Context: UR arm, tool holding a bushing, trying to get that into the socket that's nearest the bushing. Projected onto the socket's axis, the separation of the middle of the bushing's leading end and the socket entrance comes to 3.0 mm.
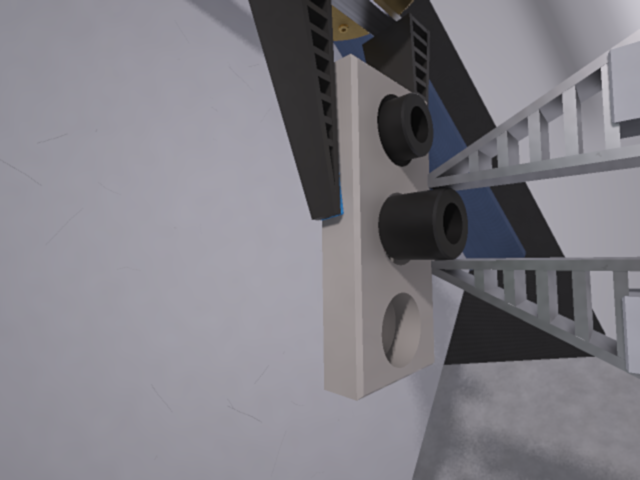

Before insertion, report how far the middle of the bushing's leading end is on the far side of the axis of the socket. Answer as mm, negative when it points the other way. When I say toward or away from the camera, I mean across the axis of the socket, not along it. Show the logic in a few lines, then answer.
Leading end at [397, 227], socket at [400, 228]
Gap along the axis ≈ 3.0 mm
Pushed straight in, it lands at [390, 228]
Its miss has a component of 9.3 px nearer to the camera
Scale that way ≈ 1.45 px/mm
Offset = 9.3 / 1.45 = 6.4 mm
Final answer: -6.4

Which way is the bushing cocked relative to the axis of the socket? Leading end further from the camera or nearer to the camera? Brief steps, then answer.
If it were straight, the bushing would be seen about 59° from end-on
It's seen about 56° from end-on
Its back end leans 59 - 56 = 3° nearer to the camera, so its leading end points further from the camera
Final answer: further
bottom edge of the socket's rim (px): [402, 265]
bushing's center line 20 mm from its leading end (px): [451, 223]
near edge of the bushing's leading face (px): [378, 228]
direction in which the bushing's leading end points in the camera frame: [-0.69, 0.04, 0.72]
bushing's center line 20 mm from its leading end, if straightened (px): [452, 223]
